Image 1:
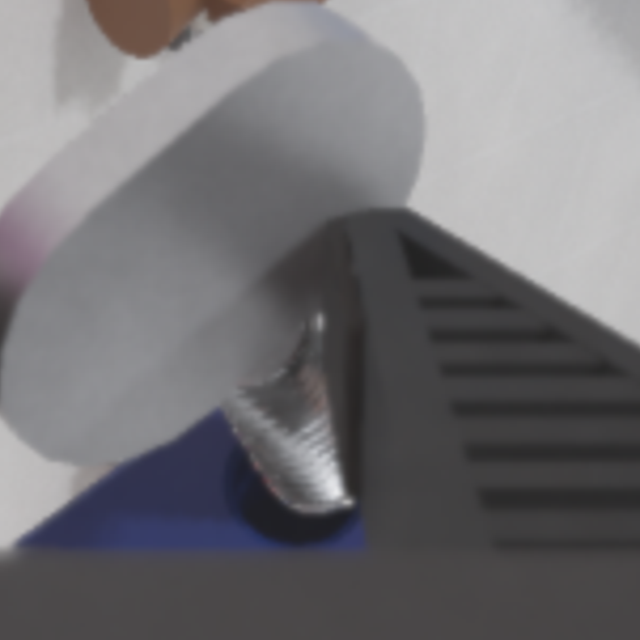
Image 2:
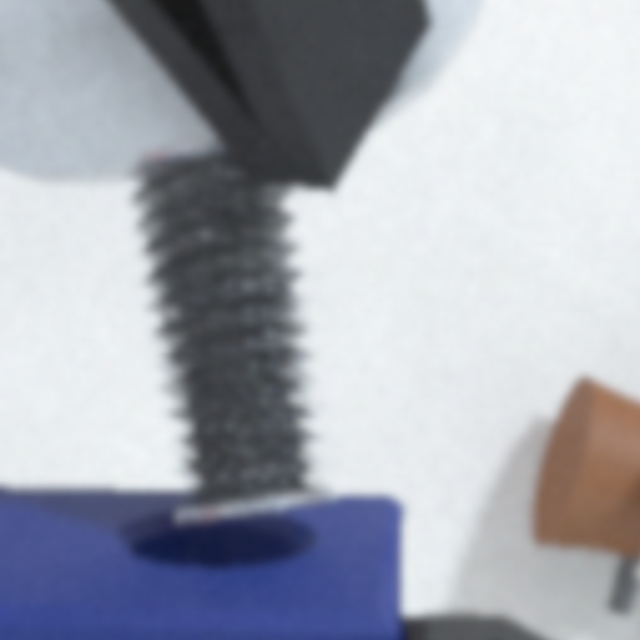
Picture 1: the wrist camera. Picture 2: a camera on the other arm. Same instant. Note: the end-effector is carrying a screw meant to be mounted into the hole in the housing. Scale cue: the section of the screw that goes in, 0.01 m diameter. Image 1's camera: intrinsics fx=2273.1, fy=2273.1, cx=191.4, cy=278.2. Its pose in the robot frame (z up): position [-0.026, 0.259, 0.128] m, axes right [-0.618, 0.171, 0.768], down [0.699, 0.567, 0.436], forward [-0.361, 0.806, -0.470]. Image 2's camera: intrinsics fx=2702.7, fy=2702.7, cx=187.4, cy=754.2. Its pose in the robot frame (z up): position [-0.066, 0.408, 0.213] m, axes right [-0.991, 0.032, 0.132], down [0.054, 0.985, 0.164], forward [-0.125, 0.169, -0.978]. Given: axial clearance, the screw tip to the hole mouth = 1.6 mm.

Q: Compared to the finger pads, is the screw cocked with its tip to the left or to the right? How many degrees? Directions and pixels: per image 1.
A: 18 degrees right

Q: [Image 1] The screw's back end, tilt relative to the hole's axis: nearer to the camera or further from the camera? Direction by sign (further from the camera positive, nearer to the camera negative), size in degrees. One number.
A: +5

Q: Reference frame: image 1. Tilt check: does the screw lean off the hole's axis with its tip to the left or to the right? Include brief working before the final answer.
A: Tip at (323, 462)
30 mm back along its center line: (214, 267)
If it were straight, that would be at (342, 298)
The difference has a component of 131.1 px to the left
At about 13.87 px/mm, that's 131.1 / 13.87 = 9.5 mm
Its back end leans asin(9.5 / 30) = 18° that way, so its tip points to the right
Answer: Right

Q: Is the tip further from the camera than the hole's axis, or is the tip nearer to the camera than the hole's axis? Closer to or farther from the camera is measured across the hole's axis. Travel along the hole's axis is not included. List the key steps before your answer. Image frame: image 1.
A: Image 1: tip at (323, 462), hole at (296, 483)
Image 2: tip at (257, 514), hole at (215, 537)
Let g be the gap along the axis, d the offset away from image 1's camera, and s the offset to the right in image 1
s ≈ 2.1 mm
In image 1 it looks 1.9 mm out along the axis: 0.38 g + 0.92 d - 0.01 s = 1.9
In image 2 it looks 1.4 mm out along the axis: 0.96 g + 0.19 d - 0.23 s = 1.4
Solving: g = 1.7 mm, d = 1.4 mm
Answer: Further
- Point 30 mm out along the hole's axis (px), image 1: (310, 323)
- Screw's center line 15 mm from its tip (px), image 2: (220, 261)
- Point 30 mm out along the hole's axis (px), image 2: (216, 20)
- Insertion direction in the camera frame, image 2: [0.00, 0.93, 0.37]
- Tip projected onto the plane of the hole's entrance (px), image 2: (256, 540)
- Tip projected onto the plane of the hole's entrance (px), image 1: (322, 469)
